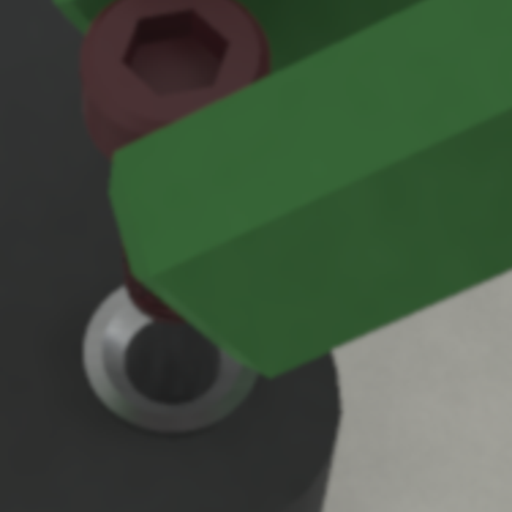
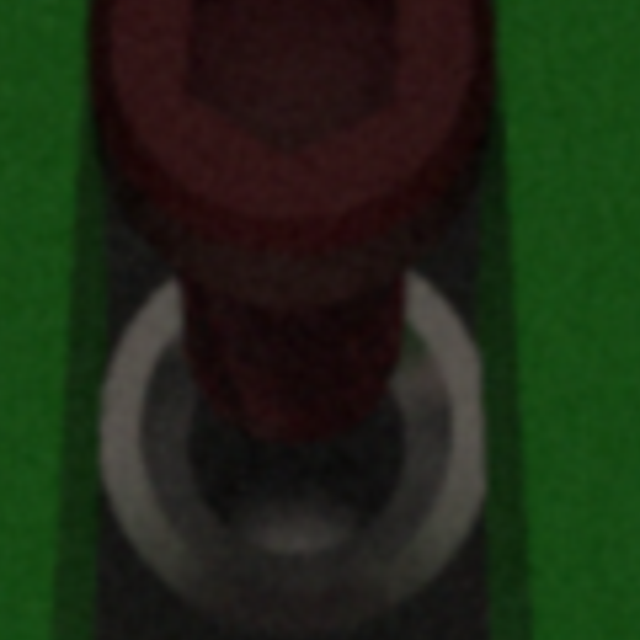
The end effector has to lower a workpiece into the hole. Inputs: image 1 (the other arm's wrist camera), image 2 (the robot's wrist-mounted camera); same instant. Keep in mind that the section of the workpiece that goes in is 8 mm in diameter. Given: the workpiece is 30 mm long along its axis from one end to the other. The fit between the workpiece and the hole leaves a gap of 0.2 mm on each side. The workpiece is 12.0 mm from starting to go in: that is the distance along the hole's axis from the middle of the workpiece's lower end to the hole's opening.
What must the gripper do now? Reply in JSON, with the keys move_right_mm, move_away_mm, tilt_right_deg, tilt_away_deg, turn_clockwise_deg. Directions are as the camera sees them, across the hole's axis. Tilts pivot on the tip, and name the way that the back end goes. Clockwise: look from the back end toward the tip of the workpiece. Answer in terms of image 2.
{"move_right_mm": 0.1, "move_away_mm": 0.0, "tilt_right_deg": 0, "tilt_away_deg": 0, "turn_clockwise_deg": 0}
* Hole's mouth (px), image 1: (172, 351)
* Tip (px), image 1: (173, 282)
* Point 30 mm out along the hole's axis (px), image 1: (175, 154)
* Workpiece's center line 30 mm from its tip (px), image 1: (175, 54)
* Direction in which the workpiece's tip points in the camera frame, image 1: [-0.01, 0.46, 0.89]
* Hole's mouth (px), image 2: (296, 428)
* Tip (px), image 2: (293, 336)
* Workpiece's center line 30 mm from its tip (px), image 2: (292, 43)
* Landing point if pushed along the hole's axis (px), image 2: (293, 428)
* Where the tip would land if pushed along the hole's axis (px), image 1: (172, 352)
